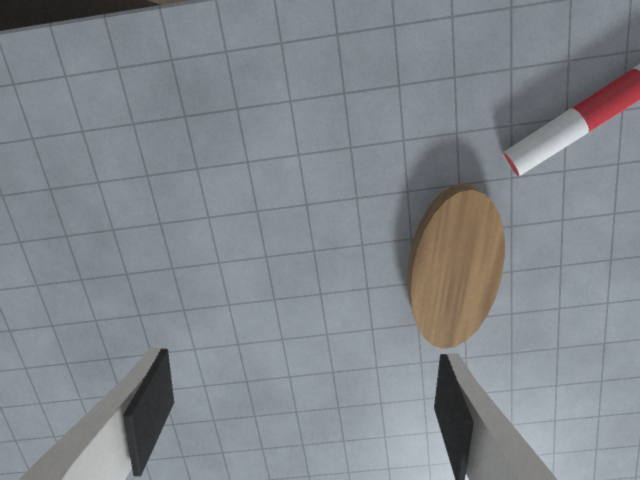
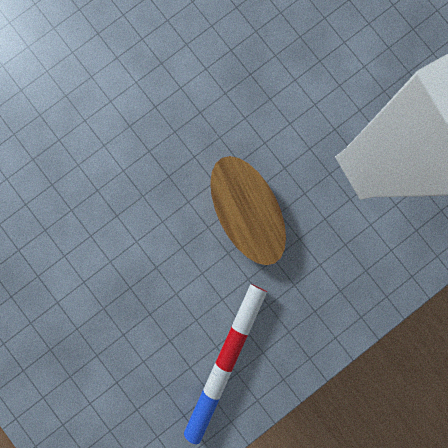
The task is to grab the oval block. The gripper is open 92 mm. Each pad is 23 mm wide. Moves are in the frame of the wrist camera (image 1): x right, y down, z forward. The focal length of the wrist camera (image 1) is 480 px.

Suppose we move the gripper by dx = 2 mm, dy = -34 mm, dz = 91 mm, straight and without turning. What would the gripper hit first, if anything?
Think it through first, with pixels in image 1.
Path of the gripper's tip: (303, 378) to (312, 265)
Height above the table: 136 mm to 39 mm
Nothing is in the way.
Answer: Nothing
